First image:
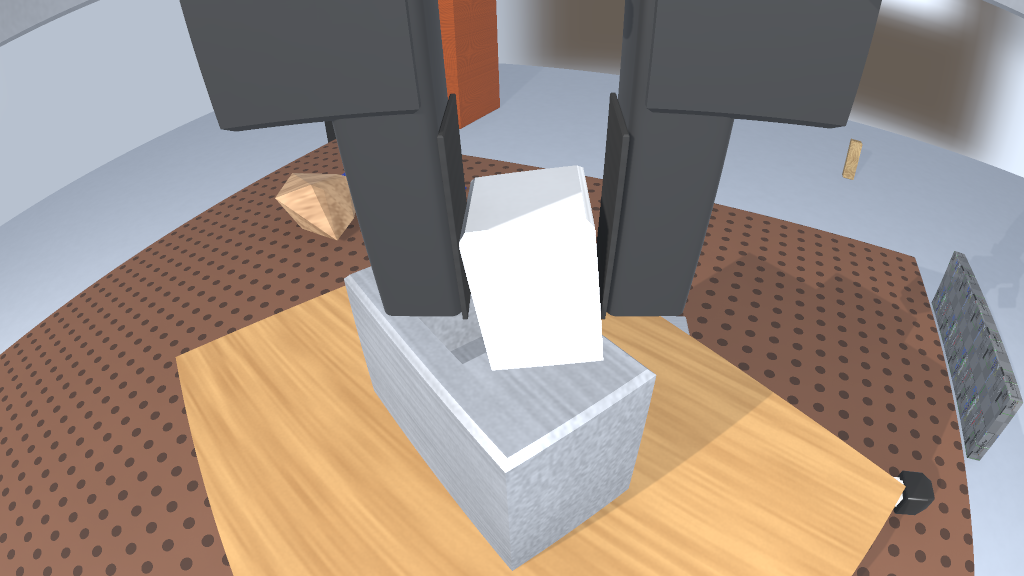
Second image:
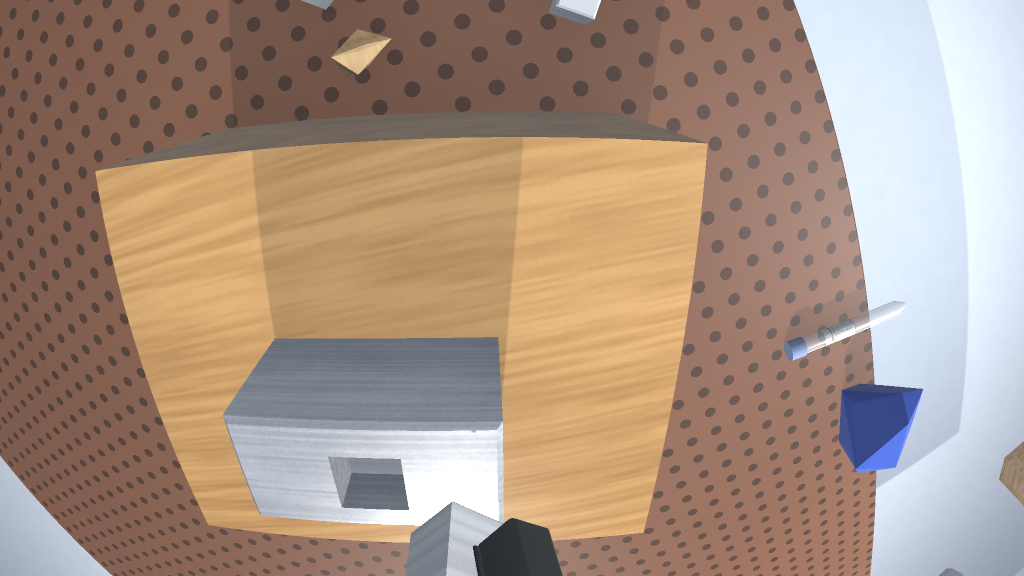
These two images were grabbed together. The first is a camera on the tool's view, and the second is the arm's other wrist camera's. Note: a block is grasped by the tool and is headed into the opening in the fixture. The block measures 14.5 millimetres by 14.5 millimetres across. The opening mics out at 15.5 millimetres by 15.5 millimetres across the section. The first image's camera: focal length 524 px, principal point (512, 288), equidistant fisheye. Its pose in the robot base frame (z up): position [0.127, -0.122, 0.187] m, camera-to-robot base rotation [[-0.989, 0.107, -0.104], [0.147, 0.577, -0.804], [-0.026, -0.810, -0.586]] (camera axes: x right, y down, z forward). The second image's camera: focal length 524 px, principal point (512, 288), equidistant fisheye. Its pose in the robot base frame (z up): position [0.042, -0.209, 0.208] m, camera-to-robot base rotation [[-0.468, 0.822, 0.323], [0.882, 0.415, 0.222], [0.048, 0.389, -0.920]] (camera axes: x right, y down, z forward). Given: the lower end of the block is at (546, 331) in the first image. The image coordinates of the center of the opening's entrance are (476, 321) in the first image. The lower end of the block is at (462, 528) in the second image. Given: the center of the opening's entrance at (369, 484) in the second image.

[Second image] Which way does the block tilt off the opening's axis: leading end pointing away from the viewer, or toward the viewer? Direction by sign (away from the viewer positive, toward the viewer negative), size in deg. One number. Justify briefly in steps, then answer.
Leading end at (462, 528)
10 mm back along its center line: (460, 572)
If it were straight, that would be at (461, 568)
The difference has a component of 4.4 px away from the viewer
At about 3.16 px/mm, that's 4.4 / 3.16 = 1.4 mm
Its rear end leans asin(1.4 / 10) = 8° that way, so its leading end points toward the viewer
Answer: -8
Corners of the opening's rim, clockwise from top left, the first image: (417, 316), (487, 286), (536, 326), (462, 364)
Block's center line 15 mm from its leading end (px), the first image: (532, 243)
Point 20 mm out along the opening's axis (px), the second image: (352, 557)
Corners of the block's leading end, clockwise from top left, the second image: (416, 529), (453, 501), (509, 525), (470, 551)
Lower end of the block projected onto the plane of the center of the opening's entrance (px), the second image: (463, 487)
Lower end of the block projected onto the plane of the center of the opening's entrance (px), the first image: (545, 388)

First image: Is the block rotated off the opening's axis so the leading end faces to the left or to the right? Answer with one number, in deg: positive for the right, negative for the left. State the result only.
7

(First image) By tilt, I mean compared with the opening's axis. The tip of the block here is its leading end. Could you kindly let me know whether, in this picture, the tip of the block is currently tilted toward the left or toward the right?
The tip is tilted toward the right.

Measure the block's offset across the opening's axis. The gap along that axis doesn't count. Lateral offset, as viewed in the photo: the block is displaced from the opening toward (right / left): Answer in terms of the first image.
Right

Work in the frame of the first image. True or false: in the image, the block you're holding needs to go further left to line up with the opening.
True

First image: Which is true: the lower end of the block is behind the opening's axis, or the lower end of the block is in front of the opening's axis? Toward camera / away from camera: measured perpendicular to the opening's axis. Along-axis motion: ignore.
In front

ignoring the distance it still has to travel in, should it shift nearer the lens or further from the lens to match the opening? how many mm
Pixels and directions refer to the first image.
further from the lens, 16.9 mm
